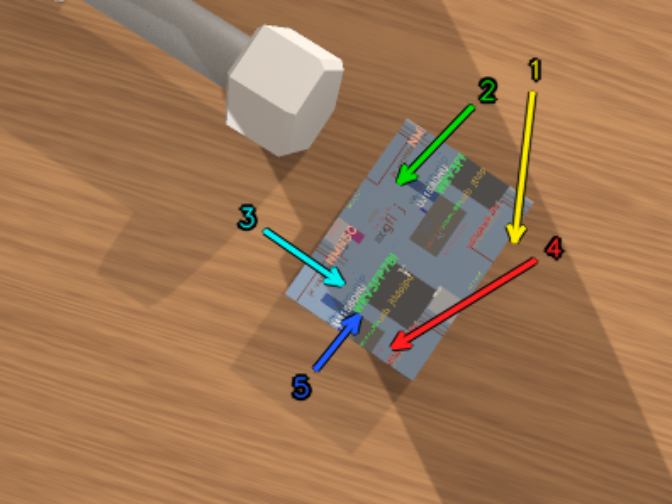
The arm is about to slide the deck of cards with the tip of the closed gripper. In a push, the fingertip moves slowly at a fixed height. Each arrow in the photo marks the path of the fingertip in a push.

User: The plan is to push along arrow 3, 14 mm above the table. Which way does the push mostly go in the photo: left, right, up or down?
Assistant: right

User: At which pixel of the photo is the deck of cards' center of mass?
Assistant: (409, 252)

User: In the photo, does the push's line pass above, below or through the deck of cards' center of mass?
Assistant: Below it

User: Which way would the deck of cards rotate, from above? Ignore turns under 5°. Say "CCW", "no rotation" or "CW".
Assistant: CCW
